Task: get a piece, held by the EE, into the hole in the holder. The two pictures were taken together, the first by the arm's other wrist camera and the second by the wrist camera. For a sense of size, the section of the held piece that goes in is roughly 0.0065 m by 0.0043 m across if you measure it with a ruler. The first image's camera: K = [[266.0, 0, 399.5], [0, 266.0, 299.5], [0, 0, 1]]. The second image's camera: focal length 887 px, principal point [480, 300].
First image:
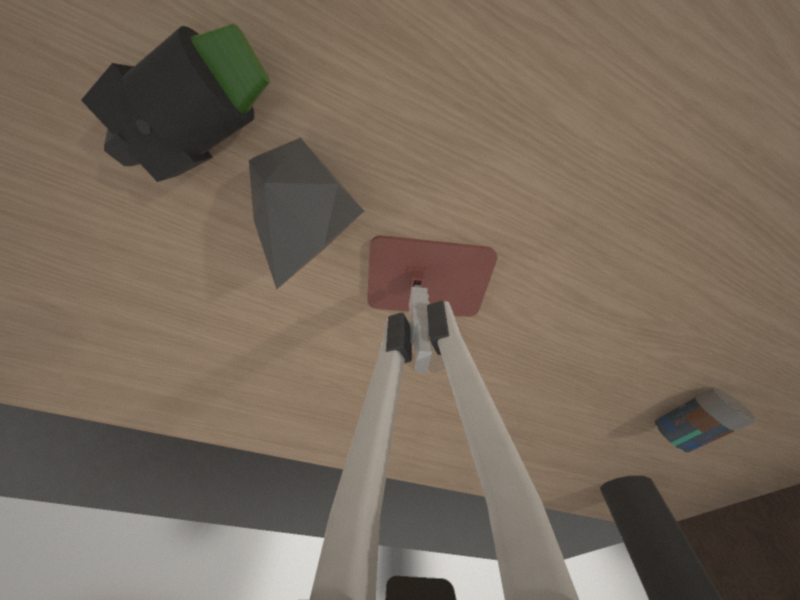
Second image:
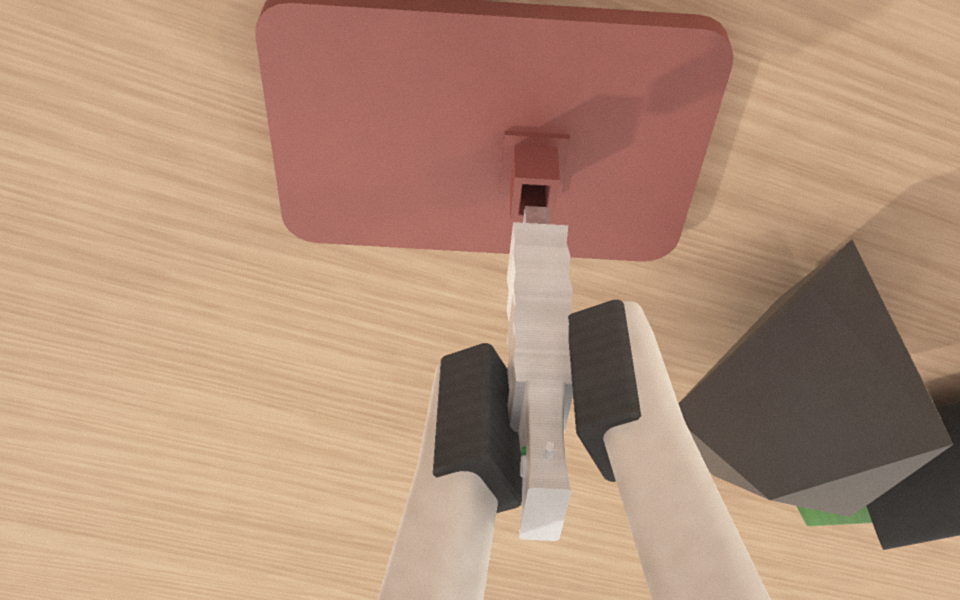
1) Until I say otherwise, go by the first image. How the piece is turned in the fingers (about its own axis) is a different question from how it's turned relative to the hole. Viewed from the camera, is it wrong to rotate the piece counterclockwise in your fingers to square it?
No
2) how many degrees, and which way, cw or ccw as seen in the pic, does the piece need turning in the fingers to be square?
29° ccw
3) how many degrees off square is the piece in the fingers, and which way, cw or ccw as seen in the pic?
29° cw
